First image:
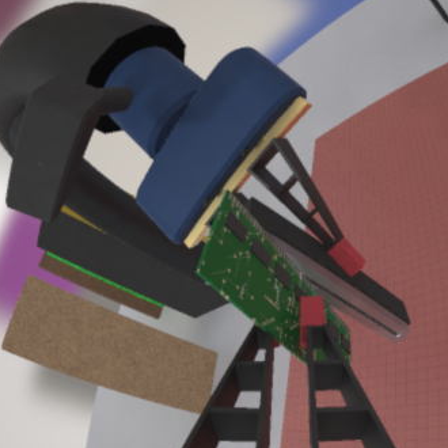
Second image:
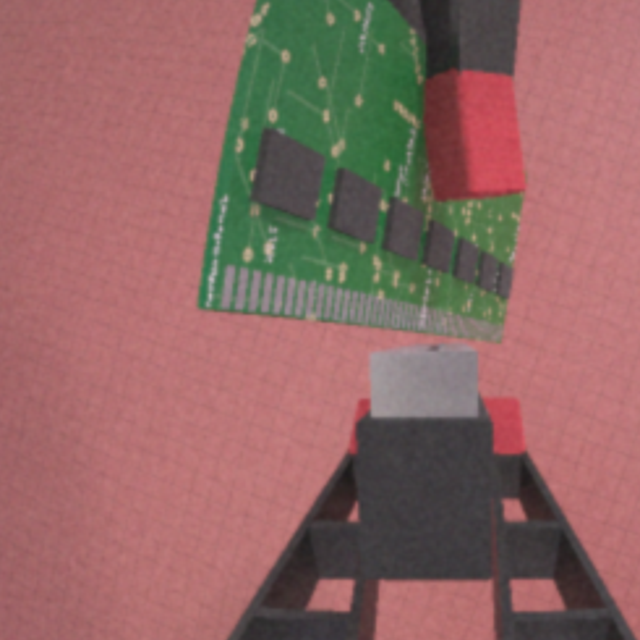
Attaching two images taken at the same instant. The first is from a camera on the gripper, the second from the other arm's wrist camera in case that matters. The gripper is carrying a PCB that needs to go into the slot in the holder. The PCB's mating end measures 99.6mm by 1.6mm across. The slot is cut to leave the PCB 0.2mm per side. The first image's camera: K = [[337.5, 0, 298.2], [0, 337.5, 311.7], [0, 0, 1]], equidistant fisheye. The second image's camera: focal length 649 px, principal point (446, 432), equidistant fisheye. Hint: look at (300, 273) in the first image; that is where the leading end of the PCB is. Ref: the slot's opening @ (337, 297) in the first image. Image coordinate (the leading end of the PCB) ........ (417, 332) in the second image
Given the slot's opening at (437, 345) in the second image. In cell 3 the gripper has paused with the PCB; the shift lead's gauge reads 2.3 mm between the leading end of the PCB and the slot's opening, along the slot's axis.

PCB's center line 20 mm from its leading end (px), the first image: (297, 310)
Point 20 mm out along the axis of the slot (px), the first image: (343, 330)
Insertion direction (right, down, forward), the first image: [-0.05, -0.74, 0.67]
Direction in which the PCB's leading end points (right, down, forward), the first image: [0.05, -0.81, 0.58]
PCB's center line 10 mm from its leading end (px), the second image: (427, 268)
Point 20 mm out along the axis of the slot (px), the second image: (436, 241)
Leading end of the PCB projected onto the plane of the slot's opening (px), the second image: (417, 347)
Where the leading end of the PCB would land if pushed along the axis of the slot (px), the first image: (300, 269)
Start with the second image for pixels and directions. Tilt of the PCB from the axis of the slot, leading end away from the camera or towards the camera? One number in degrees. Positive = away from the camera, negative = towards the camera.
+0.8
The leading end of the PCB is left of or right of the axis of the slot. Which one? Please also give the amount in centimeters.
0.3 cm left
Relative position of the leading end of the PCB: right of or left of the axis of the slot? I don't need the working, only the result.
Left
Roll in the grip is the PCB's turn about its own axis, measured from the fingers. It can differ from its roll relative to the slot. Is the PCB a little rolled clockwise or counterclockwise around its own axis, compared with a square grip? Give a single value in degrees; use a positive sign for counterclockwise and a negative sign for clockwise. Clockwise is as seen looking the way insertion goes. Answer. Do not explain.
+30.8
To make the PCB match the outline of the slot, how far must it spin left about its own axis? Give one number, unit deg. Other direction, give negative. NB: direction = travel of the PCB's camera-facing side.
-18.2
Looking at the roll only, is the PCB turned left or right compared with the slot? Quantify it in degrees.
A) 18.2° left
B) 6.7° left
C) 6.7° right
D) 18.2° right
A
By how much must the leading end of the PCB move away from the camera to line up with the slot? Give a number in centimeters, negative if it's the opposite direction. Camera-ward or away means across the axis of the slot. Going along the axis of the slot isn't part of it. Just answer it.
+2.5
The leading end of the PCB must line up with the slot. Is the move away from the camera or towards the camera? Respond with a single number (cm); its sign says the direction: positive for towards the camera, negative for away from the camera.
-2.5
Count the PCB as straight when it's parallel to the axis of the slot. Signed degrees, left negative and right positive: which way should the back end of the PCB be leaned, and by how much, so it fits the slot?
-9.0°
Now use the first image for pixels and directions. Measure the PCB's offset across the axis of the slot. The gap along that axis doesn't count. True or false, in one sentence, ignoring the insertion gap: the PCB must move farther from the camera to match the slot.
True, it must move farther from the camera.
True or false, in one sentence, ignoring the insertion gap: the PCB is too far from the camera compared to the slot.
False, it is not too far from the camera.
